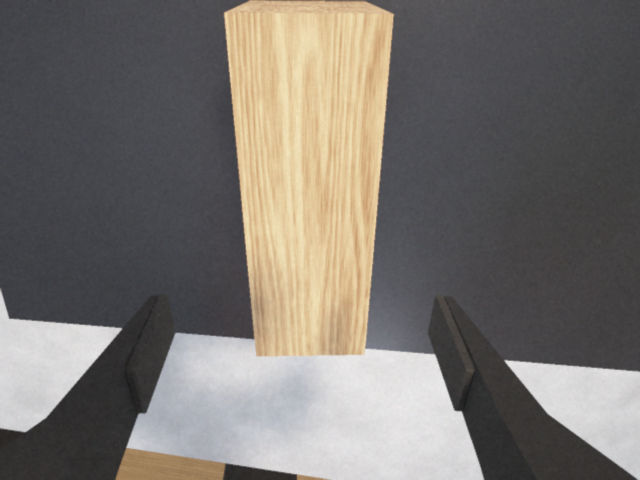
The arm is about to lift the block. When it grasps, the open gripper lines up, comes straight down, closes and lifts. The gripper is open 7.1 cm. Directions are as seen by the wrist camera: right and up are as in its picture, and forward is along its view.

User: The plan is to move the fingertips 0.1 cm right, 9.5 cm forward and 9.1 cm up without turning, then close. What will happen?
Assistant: It's held firmly, and lifts cleanly.
